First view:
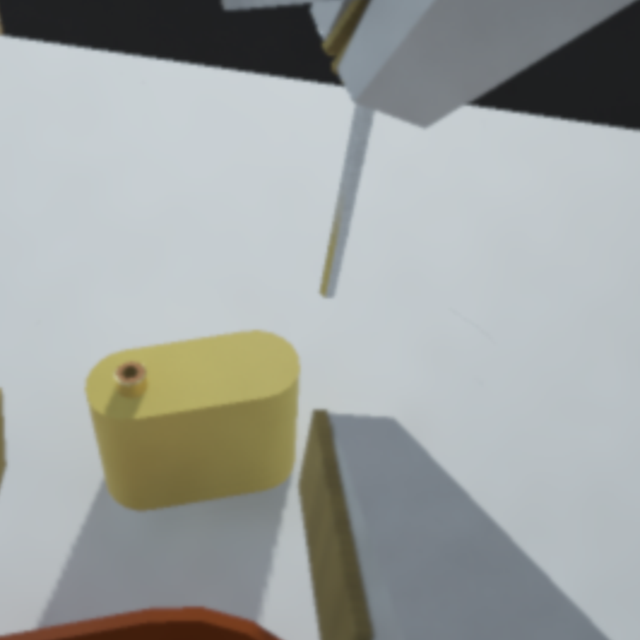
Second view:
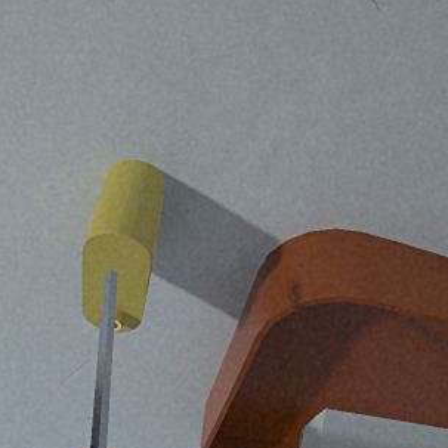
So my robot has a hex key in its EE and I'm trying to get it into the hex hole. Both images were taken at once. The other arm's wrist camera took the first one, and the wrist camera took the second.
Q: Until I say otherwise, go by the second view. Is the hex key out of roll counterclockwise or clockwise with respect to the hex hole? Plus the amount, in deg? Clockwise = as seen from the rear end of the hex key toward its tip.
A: Can't tell exactly from this view: probably between 26° clockwise and 6° counterclockwise. I'd look again from closer, or from another side.
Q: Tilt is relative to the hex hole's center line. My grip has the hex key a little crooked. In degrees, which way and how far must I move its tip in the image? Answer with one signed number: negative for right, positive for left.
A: -7°
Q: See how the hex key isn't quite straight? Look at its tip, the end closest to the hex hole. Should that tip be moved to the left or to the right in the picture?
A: Right
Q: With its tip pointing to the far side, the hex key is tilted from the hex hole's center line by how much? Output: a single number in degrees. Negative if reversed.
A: +3
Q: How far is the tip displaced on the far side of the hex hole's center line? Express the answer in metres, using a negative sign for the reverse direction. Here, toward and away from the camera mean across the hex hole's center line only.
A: -0.0411
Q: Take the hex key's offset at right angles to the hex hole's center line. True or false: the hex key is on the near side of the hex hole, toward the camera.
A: True
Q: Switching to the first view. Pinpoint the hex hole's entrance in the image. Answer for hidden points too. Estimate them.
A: (130, 372)
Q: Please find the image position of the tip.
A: (327, 292)
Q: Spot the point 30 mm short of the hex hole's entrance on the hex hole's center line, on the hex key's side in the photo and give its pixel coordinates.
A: (112, 263)
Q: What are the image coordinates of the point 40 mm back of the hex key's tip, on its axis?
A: (359, 134)
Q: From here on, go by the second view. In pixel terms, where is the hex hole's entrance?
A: (112, 325)
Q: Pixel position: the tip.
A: (111, 274)
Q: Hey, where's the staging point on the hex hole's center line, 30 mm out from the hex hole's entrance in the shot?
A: (93, 407)
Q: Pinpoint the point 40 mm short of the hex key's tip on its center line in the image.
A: (100, 420)
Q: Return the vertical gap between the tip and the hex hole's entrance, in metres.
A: 0.0146 m
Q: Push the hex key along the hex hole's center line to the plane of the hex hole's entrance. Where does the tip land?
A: (121, 233)
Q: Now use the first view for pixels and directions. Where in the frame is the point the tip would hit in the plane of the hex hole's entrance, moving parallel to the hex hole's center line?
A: (323, 343)
